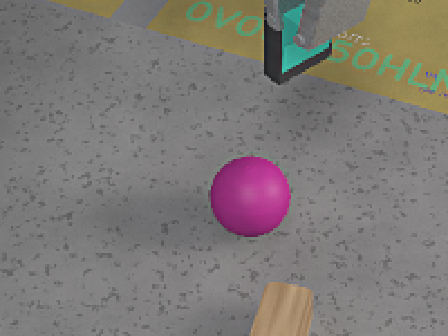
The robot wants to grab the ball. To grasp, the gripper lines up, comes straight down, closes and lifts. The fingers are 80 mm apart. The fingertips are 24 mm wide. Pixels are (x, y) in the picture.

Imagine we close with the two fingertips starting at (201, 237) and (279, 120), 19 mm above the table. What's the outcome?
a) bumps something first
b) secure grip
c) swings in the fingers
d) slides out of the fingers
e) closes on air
b
